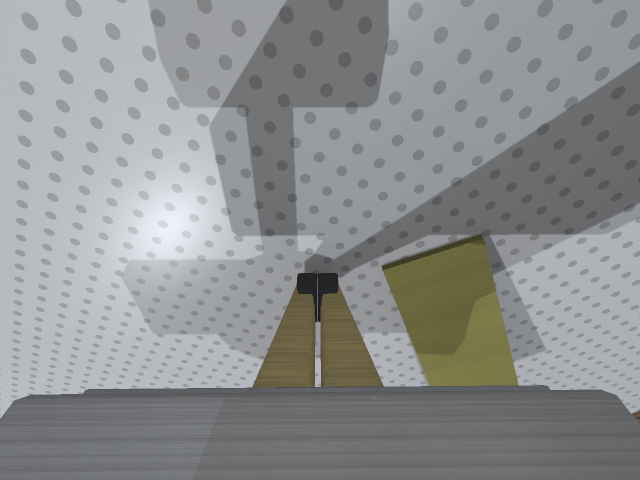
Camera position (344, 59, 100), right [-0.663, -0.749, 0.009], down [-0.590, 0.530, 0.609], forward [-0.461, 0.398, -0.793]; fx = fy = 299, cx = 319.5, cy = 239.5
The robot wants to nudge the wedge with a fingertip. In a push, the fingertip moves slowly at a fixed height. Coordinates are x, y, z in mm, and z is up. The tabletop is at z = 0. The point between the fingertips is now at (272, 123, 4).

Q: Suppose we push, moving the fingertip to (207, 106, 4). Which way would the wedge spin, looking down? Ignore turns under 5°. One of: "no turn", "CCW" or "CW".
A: CW
